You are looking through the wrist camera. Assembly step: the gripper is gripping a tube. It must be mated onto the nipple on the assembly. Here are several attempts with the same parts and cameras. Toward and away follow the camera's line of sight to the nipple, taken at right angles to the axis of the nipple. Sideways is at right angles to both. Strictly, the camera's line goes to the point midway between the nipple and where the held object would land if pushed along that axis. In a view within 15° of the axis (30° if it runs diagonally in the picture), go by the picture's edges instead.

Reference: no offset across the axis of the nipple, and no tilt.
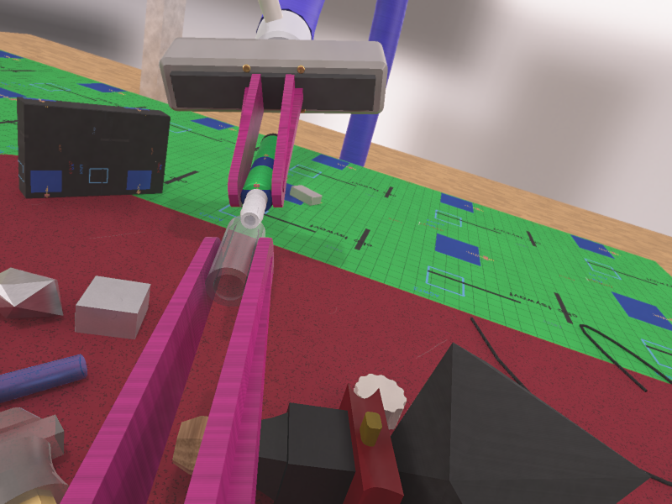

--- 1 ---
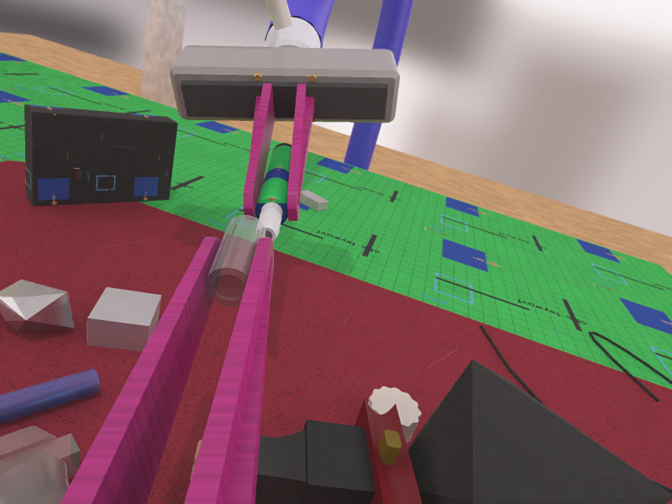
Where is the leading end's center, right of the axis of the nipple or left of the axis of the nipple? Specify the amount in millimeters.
8.3 mm left
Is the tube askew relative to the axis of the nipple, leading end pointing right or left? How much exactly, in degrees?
0 deg
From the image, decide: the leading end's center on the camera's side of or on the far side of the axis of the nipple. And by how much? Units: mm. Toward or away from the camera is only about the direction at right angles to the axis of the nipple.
2.0 mm to the camera's side
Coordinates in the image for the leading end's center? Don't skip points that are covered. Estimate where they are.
x=246, y=231
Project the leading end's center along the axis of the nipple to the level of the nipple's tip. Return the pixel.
x=248, y=226
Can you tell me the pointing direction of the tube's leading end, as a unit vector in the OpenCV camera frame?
[-0.02, -0.50, 0.87]
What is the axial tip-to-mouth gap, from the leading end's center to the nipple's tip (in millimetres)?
5.1

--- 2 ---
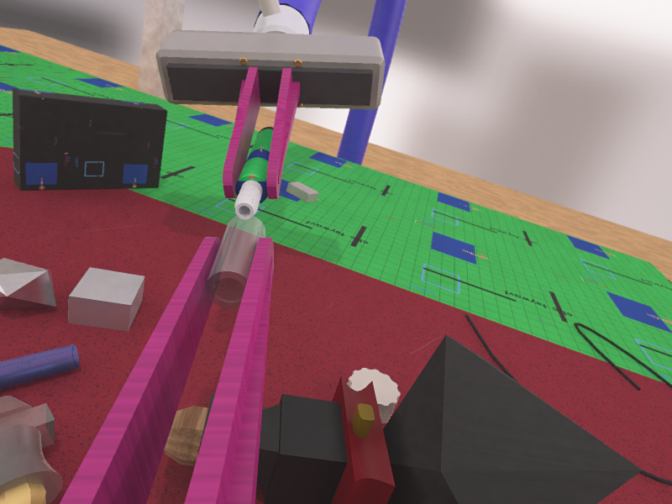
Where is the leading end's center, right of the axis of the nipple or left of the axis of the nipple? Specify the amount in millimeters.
3.3 mm right
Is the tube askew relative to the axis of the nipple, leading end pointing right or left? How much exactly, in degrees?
1 deg left
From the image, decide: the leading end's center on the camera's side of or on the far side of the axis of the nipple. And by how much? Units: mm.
2.1 mm to the far side
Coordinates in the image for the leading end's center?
x=246, y=230
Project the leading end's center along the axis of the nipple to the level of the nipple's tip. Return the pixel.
x=250, y=218
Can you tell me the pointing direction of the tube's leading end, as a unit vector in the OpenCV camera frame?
[-0.02, -0.53, 0.85]
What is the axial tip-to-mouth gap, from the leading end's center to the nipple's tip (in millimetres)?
12.2

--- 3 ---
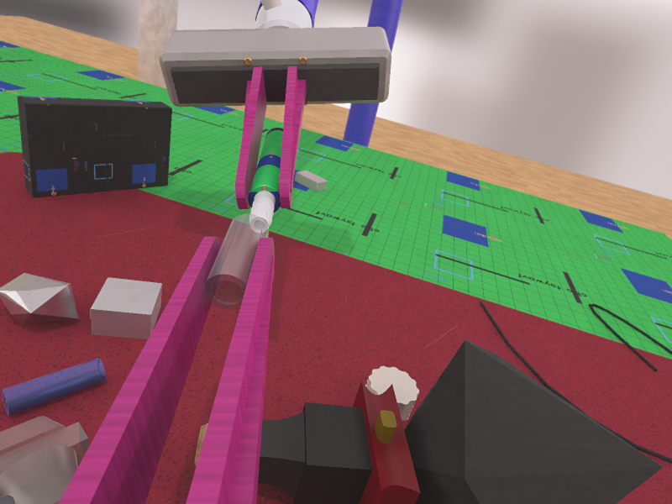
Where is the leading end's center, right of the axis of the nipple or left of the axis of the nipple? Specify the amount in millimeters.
3.4 mm left
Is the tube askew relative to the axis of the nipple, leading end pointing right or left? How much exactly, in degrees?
3 deg right
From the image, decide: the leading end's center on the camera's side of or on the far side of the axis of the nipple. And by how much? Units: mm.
2.2 mm to the camera's side
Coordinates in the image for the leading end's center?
x=249, y=230
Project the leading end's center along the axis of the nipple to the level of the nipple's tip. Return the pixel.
x=252, y=218
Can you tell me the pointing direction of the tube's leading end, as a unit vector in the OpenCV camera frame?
[0.03, -0.56, 0.83]
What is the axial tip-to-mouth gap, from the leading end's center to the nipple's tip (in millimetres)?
9.5

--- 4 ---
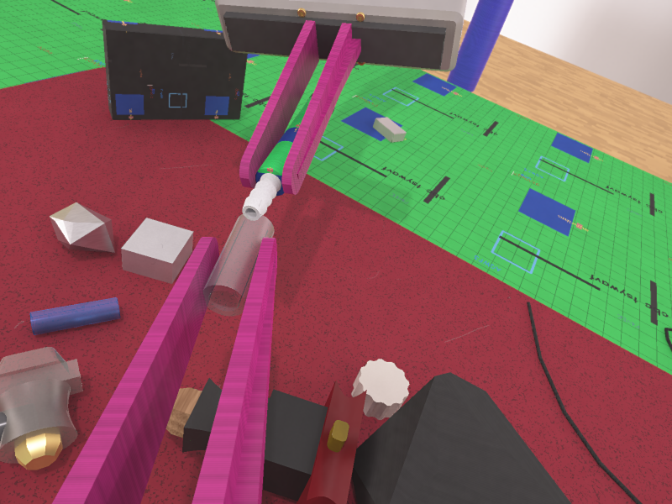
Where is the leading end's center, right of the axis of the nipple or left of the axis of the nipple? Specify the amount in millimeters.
4.5 mm right
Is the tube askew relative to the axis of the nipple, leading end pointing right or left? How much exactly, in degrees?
6 deg left
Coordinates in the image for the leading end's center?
x=255, y=227
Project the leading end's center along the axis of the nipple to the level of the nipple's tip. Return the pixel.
x=262, y=215
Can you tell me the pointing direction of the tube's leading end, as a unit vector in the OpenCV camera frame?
[0.14, -0.66, 0.74]
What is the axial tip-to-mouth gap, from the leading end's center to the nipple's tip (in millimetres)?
8.1

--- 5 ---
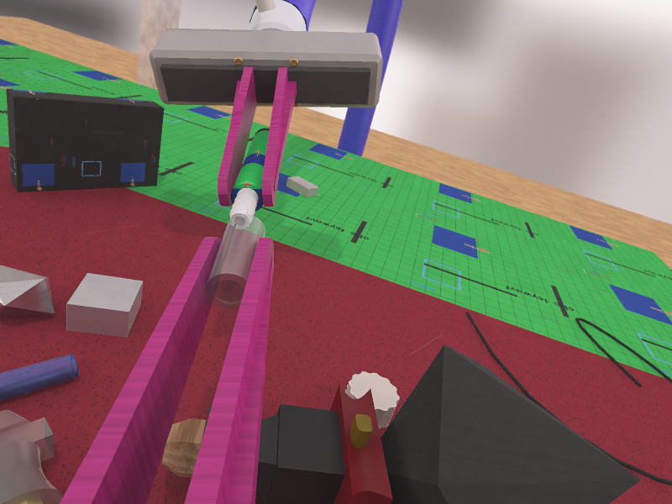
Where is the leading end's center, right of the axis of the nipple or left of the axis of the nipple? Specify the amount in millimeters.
3.6 mm right
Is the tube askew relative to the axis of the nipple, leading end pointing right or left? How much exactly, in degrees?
1 deg left
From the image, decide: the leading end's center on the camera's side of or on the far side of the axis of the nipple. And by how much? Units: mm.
1.5 mm to the camera's side
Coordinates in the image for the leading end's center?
x=246, y=230
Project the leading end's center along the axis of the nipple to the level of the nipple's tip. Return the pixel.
x=248, y=221
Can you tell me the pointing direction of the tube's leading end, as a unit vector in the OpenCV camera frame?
[-0.02, -0.55, 0.83]
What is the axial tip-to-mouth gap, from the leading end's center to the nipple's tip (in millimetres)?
8.0

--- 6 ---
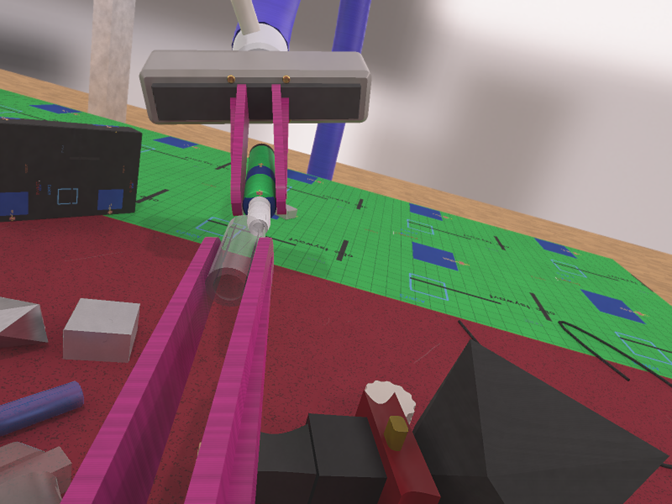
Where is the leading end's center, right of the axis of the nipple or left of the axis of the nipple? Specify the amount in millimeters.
4.7 mm left
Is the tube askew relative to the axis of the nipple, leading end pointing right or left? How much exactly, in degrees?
6 deg right
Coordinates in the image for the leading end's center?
x=246, y=231
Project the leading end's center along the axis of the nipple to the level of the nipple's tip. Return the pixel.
x=246, y=228
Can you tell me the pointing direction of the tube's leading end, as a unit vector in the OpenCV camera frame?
[-0.02, -0.50, 0.87]
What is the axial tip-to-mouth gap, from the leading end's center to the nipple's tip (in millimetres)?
3.6

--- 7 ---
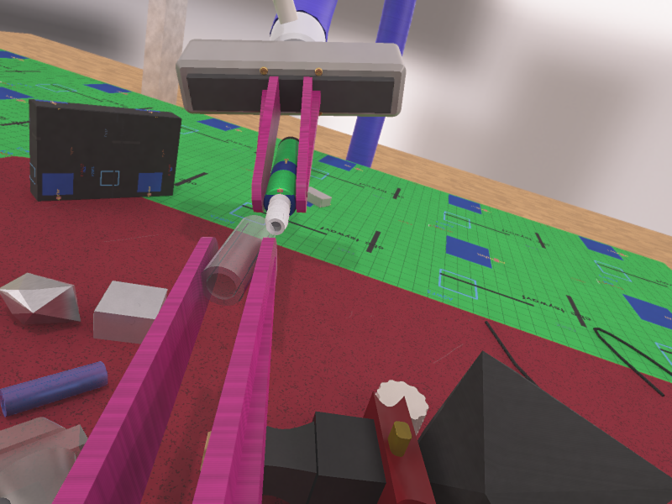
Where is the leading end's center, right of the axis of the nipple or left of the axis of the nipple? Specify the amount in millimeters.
6.9 mm left
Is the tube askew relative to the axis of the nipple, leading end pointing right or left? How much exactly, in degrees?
10 deg right
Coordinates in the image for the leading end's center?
x=256, y=232
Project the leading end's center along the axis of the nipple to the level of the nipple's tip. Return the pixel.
x=258, y=225
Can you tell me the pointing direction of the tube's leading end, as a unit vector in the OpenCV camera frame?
[0.15, -0.48, 0.86]
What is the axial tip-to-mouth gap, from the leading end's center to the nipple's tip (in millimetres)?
6.4
